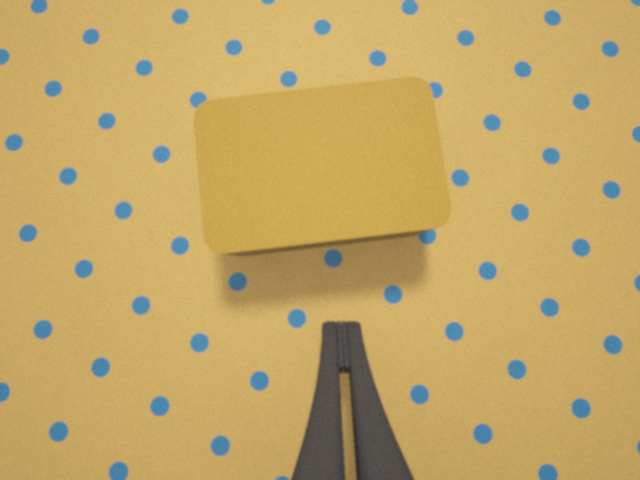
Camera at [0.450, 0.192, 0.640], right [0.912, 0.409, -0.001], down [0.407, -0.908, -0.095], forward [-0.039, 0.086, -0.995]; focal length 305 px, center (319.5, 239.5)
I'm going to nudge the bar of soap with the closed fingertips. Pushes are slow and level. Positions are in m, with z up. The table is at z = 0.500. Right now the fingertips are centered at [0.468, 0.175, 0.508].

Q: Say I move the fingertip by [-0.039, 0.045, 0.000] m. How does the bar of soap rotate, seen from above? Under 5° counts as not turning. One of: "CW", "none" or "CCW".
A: CW

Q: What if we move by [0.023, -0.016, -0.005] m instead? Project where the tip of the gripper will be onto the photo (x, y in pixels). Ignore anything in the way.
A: [374, 378]
